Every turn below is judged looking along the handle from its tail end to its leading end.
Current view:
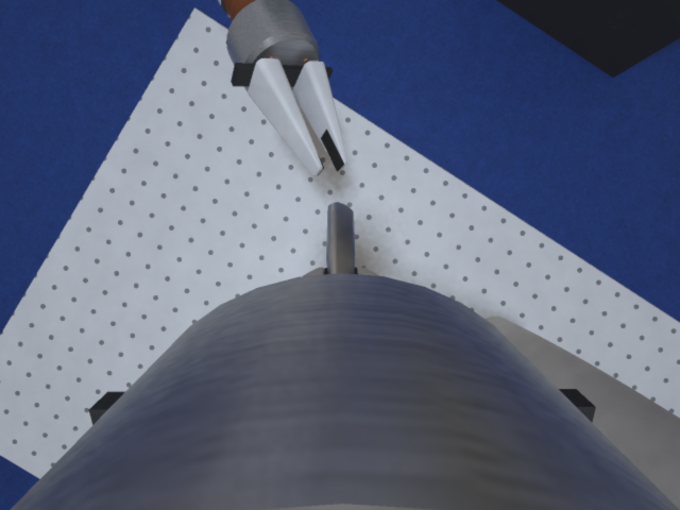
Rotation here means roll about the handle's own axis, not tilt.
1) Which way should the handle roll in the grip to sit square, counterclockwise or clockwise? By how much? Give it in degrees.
29 degrees counterclockwise
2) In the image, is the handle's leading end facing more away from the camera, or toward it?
away
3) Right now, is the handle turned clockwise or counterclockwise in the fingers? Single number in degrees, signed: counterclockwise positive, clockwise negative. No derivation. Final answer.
-29
